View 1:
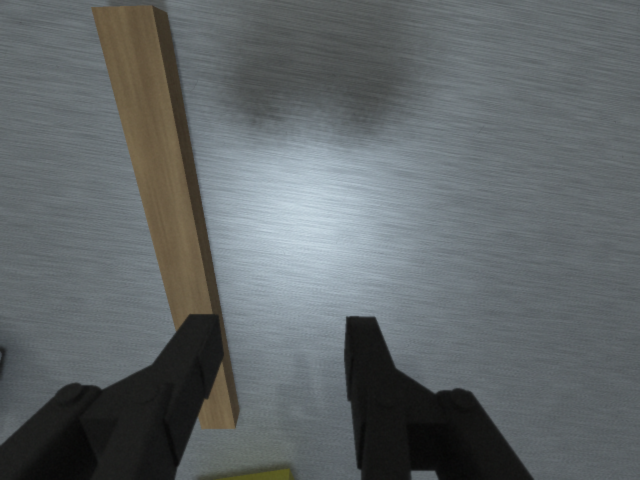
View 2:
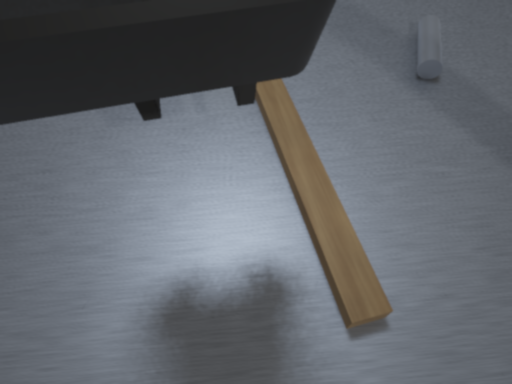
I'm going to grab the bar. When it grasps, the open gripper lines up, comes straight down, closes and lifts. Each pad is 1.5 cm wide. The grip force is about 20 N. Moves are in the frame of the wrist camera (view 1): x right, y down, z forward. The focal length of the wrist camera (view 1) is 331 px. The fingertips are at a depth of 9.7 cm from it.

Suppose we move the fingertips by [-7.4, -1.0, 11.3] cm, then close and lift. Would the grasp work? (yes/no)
yes
